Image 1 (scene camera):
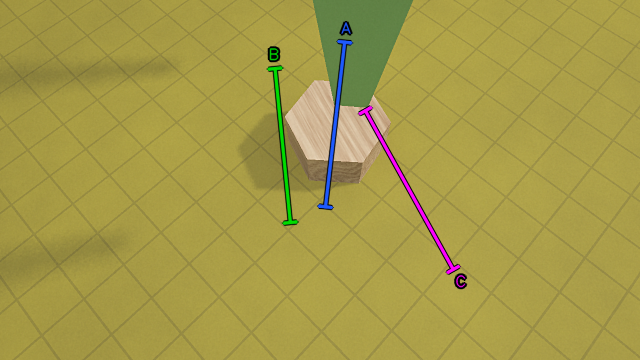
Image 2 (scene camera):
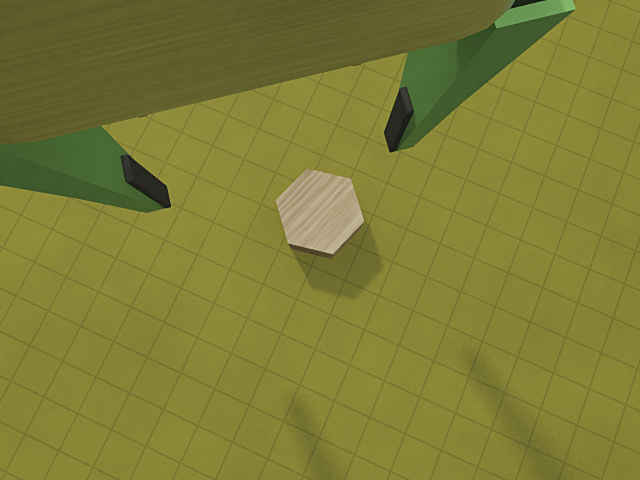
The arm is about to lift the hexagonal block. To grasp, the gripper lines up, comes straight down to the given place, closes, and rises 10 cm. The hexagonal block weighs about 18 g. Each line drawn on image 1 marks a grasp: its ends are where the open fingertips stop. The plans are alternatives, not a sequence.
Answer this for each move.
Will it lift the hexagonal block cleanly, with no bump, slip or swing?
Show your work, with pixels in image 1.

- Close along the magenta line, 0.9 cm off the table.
Open fingertips: (365, 110) and (453, 269)
Way in: a finger hits the hexagonal block at (370, 90).
Answer: No.

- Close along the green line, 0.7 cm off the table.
Open fingertips: (275, 68) and (290, 222)
Way in: clear.
The fingers overlap it by 1.5 cm from their tips.
They only catch its edge, so the first finger pushes it aside.
Answer: No.
